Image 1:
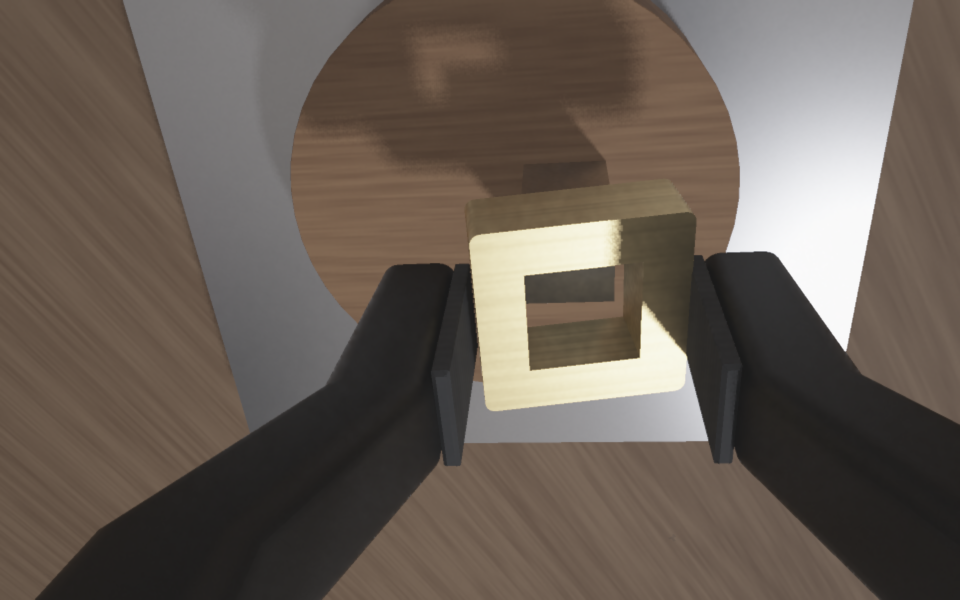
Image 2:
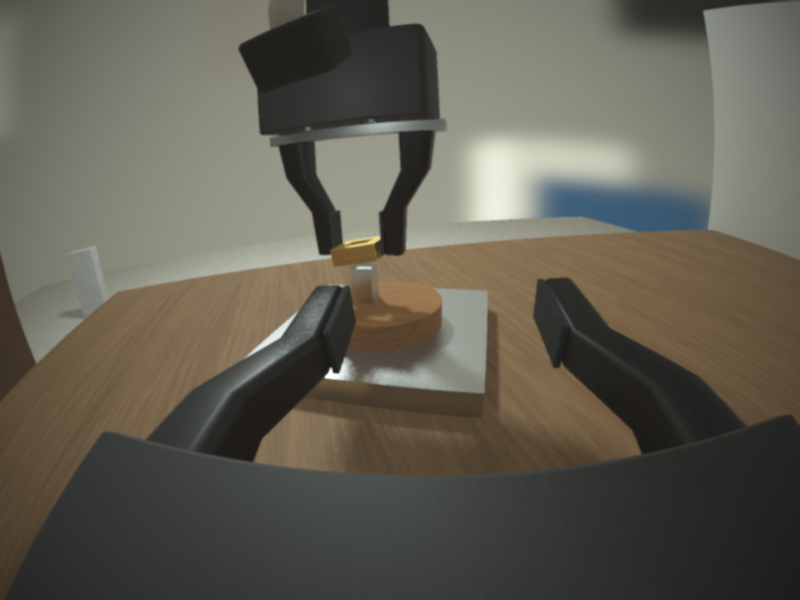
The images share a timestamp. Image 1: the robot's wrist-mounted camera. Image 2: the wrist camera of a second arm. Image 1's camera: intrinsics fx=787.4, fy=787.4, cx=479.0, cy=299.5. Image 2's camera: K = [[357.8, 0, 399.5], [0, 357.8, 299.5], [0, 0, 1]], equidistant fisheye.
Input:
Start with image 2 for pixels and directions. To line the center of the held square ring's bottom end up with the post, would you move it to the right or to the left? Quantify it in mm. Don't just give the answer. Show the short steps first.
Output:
Leading end at (362, 258), post at (363, 265)
Gap along the axis ≈ 4.1 mm
Pushed straight on, it lands at (362, 265)
Its miss has a component of 0.5 px to the left
Scale that way ≈ 1.76 px/mm
Offset = 0.5 / 1.76 = 0.3 mm
Answer: 0.3 mm right
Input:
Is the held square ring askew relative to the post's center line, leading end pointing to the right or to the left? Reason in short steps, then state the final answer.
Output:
Leading end at (362, 258)
10 mm back along its center line: (358, 241)
If it were straight, that would be at (361, 241)
The difference has a component of 2.3 px to the left
At about 1.79 px/mm, that's 2.3 / 1.79 = 1.3 mm
Its back end leans asin(1.3 / 10) = 7° that way, so its leading end points to the right
Answer: Right
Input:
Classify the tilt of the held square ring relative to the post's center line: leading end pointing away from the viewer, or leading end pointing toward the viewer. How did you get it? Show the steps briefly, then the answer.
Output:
If it were straight, the held square ring would be seen about 75° from end-on
It's seen about 80° from end-on
Its back end leans 80 - 75 = 5° away from the viewer, so its leading end points toward the viewer
Answer: Toward
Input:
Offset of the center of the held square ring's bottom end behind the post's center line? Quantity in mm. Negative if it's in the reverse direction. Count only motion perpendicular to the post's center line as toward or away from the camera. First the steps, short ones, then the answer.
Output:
Image 2: leading end at (362, 258), post at (363, 265)
Image 1: leading end at (570, 278), post at (567, 262)
Let g be the gap along the axis, d the offset away from image 2's camera, and s the offset to the right in image 2
s ≈ -0.3 mm
In image 2 it looks 4.0 mm out along the axis: 0.96 g + 0.28 d = 4.0
In image 1 it looks 2.0 mm out along the axis: 0.47 g + 0.83 d + 0.29 s = 2.0
Solving: g = 4.1 mm, d = 0.2 mm
Answer: 0.2
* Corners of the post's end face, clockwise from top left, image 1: (519, 222), (615, 218), (614, 301), (523, 303)
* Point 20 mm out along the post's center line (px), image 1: (571, 346)
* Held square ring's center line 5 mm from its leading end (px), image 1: (577, 298)
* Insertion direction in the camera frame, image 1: [0.08, -0.52, 0.85]
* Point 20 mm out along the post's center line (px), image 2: (360, 231)
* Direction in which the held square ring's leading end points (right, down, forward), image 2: [0.18, 0.94, 0.30]
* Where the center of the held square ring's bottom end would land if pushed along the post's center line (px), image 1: (570, 263)
